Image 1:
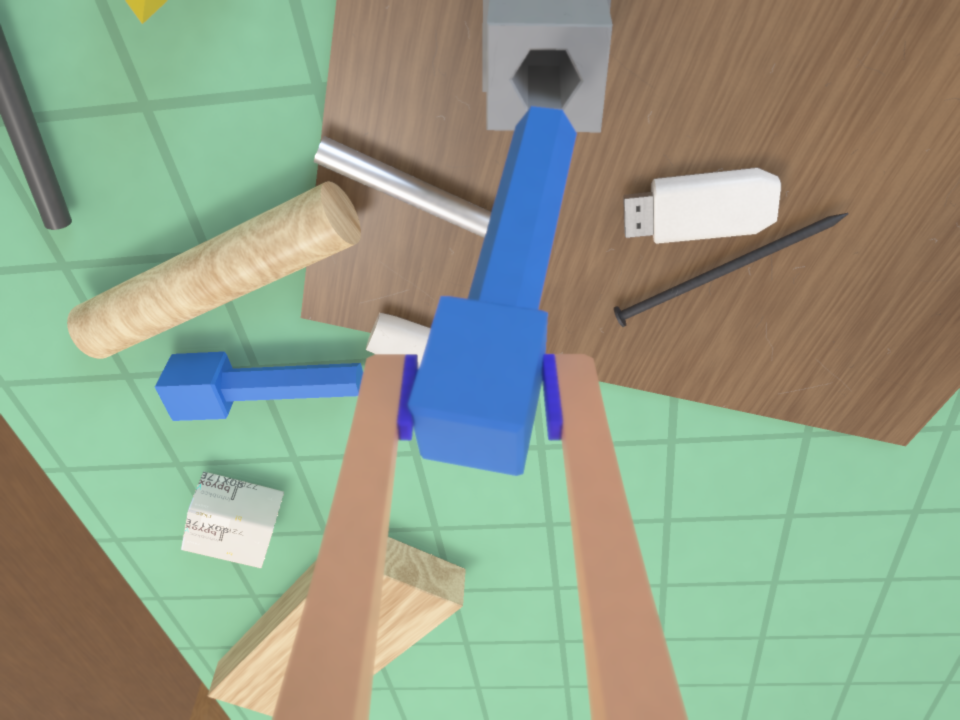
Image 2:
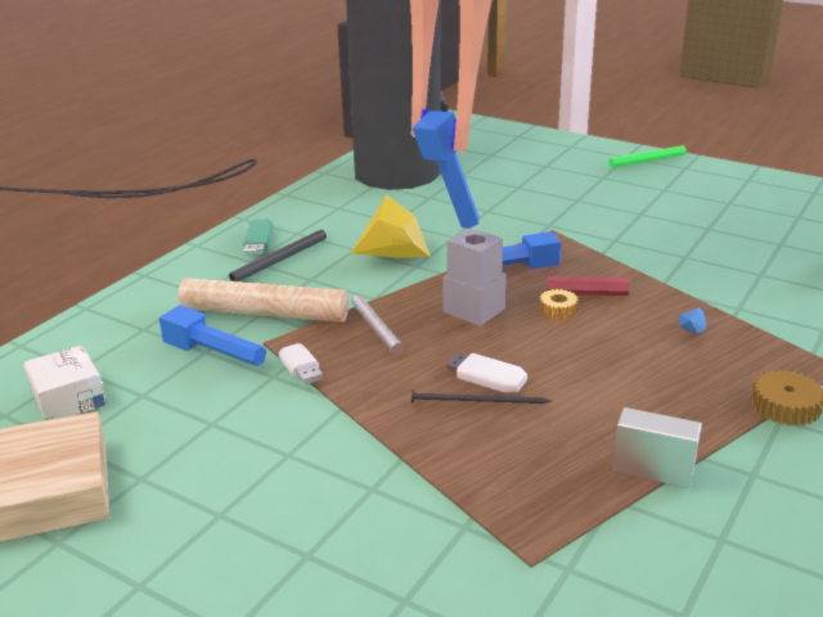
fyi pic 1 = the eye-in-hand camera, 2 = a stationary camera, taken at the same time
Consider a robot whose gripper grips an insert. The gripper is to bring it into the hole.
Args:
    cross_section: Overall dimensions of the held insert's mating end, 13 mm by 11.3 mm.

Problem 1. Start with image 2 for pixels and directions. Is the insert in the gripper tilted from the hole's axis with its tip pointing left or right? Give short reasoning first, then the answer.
Tip at x=470, y=222
50 mm back along its center line: x=445, y=154
If it were straight, that would be at x=471, y=146
The difference has a component of 25.4 px left
At about 1.69 px/mm, that's 25.4 / 1.69 = 15.0 mm
Its rear end leans asin(15.0 / 50) = 17° that way, so its tip points right
Answer: Right

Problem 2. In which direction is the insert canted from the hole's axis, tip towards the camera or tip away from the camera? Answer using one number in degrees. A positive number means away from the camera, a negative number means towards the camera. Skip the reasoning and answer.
8

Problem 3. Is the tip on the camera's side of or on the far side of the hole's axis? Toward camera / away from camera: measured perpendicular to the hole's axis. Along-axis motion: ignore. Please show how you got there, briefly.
Image 2: tip at x=470, y=222, hole at x=474, y=239
Image 1: tip at x=546, y=129, hole at x=546, y=80
Let g be the gap along the axis, d the offset away from image 2's camera, and s the offset to the right in image 2
s ≈ -2.9 mm
In image 2 it looks 10.0 mm out along the axis: 0.9 g + 0.44 d = 10.0
In image 1 it looks 9.6 mm out along the axis: 0.38 g - 0.8 d - 0.47 s = 9.6
Solving: g = 13.1 mm, d = -4.1 mm
Answer: Camera's side

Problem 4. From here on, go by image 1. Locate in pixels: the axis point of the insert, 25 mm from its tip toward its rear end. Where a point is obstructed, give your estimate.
x=523, y=218

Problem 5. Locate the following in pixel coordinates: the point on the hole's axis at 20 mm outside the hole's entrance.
x=547, y=121

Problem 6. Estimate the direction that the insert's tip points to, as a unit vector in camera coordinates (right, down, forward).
[0.21, -0.83, 0.51]

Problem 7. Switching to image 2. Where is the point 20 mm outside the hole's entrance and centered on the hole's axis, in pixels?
x=475, y=210

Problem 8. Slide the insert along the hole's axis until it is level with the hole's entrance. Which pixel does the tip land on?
x=470, y=241

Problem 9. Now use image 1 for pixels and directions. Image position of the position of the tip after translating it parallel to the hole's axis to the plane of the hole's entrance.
x=545, y=102

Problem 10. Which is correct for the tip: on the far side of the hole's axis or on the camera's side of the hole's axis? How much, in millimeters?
4.9 mm to the far side

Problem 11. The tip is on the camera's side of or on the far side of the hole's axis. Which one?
Far side
